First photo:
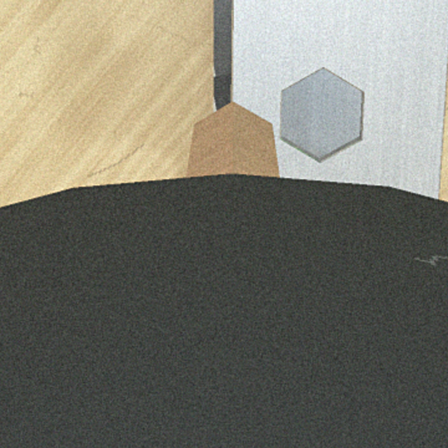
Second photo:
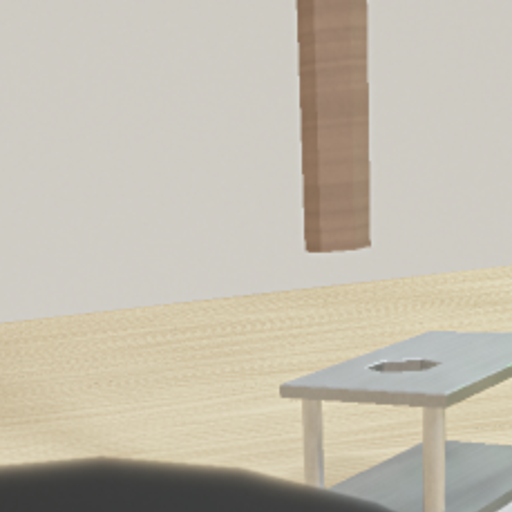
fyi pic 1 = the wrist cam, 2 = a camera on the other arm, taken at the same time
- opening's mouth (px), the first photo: x=321, y=115
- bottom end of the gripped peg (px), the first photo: x=233, y=146
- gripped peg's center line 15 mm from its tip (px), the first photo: x=233, y=165
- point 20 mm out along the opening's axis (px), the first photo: x=328, y=136
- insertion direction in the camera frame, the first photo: [-0.02, -0.35, 0.94]
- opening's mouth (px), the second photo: x=403, y=365
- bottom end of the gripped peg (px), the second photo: x=337, y=249
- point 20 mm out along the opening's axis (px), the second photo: x=402, y=282
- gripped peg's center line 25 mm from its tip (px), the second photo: x=335, y=141
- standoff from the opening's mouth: 28.4 mm
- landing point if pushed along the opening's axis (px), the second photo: x=340, y=362
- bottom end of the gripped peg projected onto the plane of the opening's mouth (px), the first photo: x=233, y=116
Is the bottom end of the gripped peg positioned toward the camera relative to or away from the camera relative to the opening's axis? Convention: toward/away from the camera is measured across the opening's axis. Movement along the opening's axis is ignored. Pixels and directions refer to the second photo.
away
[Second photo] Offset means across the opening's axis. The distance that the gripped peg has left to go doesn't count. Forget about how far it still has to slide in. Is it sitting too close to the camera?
No
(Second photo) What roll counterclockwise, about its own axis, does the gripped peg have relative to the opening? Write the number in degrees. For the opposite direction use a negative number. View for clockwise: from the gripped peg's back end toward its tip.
1
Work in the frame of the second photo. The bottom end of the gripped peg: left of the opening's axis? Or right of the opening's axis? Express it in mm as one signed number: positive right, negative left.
-15.6
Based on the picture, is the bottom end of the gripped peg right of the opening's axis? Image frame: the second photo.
no
